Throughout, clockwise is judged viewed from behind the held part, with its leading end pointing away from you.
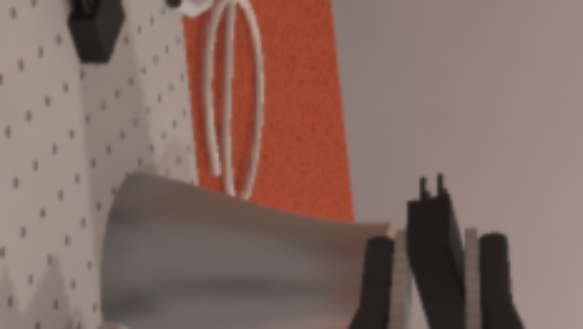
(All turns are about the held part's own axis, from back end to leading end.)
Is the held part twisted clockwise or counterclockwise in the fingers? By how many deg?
counterclockwise, 10°
